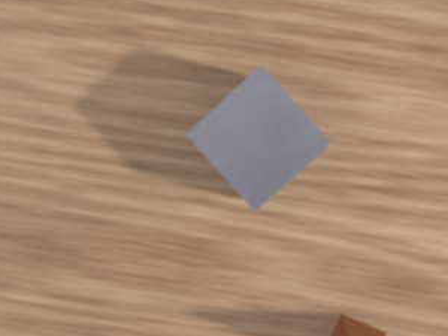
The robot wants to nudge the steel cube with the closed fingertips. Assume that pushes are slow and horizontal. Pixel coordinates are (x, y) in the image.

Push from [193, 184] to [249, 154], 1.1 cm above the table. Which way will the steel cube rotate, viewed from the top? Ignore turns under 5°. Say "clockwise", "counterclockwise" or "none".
none
